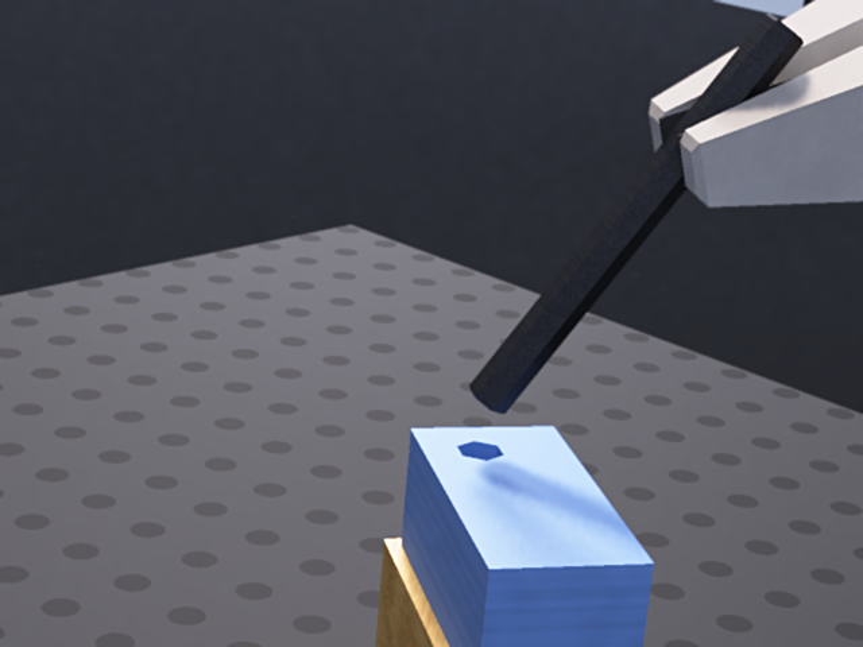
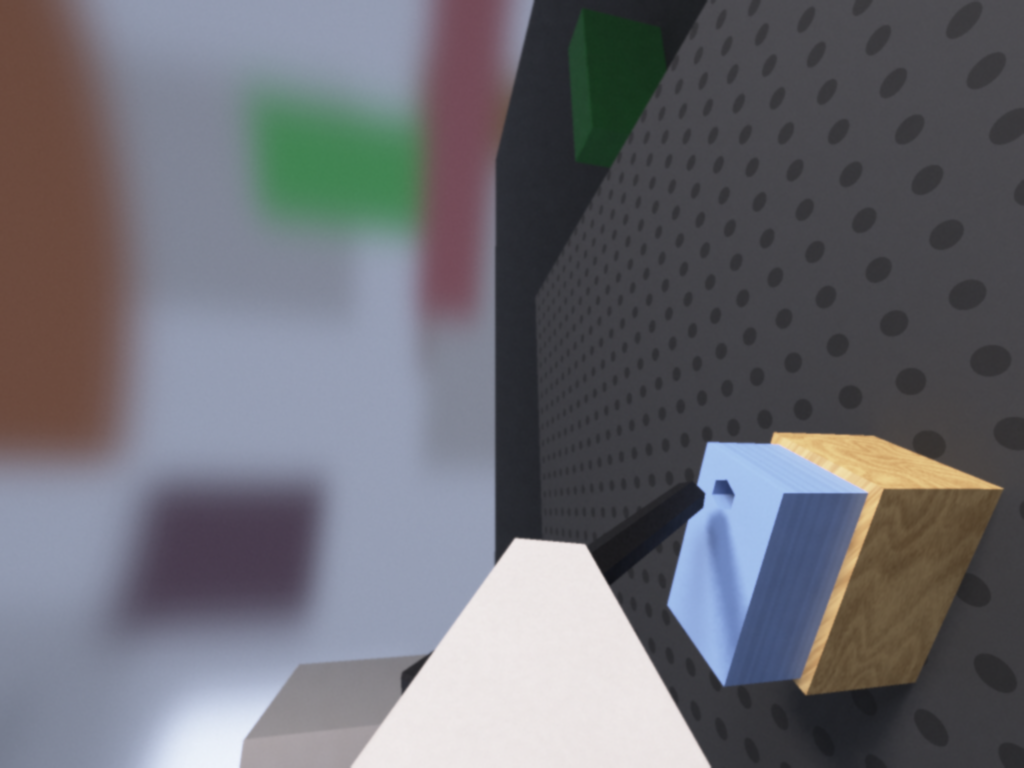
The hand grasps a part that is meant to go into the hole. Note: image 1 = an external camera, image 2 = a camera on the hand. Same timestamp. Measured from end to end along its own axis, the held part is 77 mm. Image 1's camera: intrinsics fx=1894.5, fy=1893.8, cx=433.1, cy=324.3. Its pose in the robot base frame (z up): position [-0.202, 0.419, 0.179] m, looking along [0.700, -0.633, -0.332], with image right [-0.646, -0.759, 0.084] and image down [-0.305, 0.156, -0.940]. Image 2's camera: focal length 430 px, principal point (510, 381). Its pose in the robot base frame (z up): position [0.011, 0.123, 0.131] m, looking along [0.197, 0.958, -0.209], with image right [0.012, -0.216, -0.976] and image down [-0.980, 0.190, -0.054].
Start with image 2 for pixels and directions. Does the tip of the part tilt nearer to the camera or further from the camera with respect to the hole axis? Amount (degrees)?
Further, 27 degrees
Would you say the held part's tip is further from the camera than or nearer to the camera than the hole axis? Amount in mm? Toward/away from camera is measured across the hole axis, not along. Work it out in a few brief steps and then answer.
Image 2: tip at (691, 494), hole at (723, 494)
Image 1: tip at (485, 401), hole at (480, 450)
Let g be the gap along the axis, d the offset away from image 2's camera, and s the offset downward in image 2
s ≈ 0.0 mm
In image 2 it looks 6.8 mm out along the axis: 0.79 g + 0.62 d = 6.8
In image 1 it looks 8.1 mm out along the axis: 0.92 g - 0.29 d - 0.26 s = 8.1
Solving: g = 8.7 mm, d = -0.2 mm
=> Nearer, 0.2 mm
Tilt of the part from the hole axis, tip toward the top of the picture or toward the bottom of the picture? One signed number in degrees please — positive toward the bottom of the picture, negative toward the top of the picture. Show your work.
Tip at (691, 494)
30 mm back along its center line: (623, 545)
If it were straight, that would be at (574, 494)
The difference has a component of 48.0 px toward the bottom of the picture
At about 4.97 px/mm, that's 48.0 / 4.97 = 9.7 mm
Its tail end leans asin(9.7 / 30) = 19° that way, so its tip points toward the top of the picture
=> -19
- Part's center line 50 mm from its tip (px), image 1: (678, 161)
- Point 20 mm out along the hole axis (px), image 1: (491, 337)
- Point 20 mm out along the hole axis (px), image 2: (649, 494)
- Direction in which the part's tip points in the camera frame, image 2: [0.73, -0.16, 0.67]
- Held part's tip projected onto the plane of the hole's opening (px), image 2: (723, 494)
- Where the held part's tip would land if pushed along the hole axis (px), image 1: (480, 450)
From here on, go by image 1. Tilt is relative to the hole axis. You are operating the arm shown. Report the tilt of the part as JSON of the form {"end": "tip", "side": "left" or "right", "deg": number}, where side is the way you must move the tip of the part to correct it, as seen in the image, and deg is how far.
{"end": "tip", "side": "right", "deg": 32}
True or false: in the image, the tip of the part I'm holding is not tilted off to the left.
False
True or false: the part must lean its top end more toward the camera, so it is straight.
True
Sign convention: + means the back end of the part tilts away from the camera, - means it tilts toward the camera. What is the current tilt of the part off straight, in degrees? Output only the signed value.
+7
